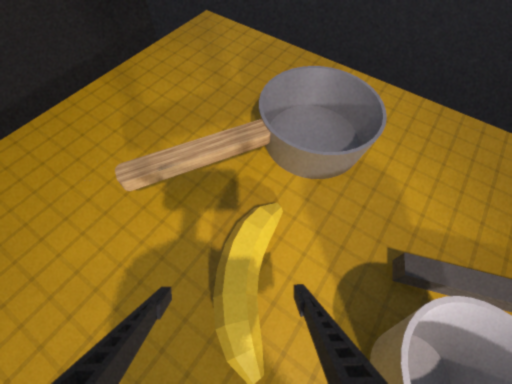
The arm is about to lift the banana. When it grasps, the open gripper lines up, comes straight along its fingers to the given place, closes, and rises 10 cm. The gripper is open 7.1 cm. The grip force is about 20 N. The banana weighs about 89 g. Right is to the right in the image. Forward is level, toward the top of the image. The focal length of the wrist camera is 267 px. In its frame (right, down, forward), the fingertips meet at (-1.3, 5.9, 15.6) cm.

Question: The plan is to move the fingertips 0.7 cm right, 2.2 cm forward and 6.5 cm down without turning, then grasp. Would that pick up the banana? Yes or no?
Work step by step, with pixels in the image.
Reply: Open fingertips: (204, 279) and (289, 278)
Their height above the table: 1.4 cm
Way in: clear.
The fingers overlap it by 2.3 cm from their tips.
Width at the pads: 3.5 cm
Once gripped, the pads press on it head-on.
Weight: about 89 g
Center of mass: (245, 273)
The pads can hold that.
Answer: Yes

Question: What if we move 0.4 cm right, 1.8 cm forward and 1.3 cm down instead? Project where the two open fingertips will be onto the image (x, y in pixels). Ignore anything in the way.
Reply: (187, 267) and (294, 266)

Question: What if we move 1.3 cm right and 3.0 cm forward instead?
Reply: (199, 243) and (309, 241)

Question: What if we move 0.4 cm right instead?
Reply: (179, 293) and (300, 291)

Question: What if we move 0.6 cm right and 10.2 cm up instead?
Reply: (95, 220) and (371, 217)

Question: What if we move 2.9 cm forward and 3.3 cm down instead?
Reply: (189, 260) and (284, 258)

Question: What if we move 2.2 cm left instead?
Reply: (134, 293) and (256, 290)

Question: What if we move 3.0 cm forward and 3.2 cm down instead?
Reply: (189, 258) and (284, 257)
